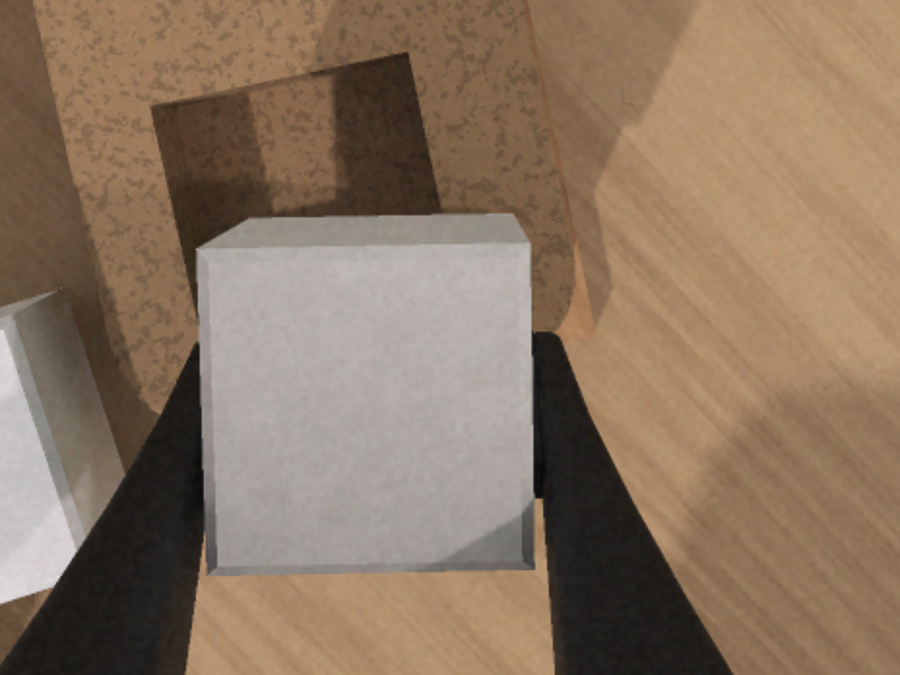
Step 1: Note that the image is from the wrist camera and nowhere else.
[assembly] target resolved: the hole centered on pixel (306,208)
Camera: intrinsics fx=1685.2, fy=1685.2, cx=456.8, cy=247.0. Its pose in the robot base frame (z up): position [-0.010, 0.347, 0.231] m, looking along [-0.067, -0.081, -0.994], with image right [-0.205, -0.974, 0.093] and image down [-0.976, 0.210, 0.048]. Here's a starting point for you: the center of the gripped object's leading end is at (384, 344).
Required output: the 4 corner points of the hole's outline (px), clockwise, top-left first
(149, 106), (408, 51), (462, 309), (206, 362)

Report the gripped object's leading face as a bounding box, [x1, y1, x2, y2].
[261, 223, 505, 464]

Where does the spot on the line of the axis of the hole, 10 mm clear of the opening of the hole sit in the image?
(298, 212)

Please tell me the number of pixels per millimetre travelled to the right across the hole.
8.5

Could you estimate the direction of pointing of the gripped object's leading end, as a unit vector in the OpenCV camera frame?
[-0.01, -0.09, 1.00]

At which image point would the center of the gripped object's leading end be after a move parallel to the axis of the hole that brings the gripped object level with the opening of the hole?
(385, 342)

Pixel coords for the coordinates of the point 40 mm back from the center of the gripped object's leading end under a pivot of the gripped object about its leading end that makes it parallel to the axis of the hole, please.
(364, 399)

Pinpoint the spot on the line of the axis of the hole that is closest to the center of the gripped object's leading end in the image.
(304, 209)

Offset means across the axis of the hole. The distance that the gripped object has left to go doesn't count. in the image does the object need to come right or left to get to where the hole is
left

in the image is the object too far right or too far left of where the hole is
too far right

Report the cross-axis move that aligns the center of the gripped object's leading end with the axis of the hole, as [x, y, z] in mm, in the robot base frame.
[17.3, 5.7, -0.6]

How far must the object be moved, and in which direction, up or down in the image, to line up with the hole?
15.8 mm up

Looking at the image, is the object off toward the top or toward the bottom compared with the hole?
It's off toward the bottom of the image.

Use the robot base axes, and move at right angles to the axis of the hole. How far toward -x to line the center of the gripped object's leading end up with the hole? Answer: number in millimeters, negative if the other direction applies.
-17.3

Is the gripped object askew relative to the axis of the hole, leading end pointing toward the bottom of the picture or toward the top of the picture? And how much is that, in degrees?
up, 0.9°

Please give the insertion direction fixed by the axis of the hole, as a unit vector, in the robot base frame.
[0.00, -0.10, -1.00]

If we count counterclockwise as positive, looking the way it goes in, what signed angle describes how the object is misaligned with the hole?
-10.8°
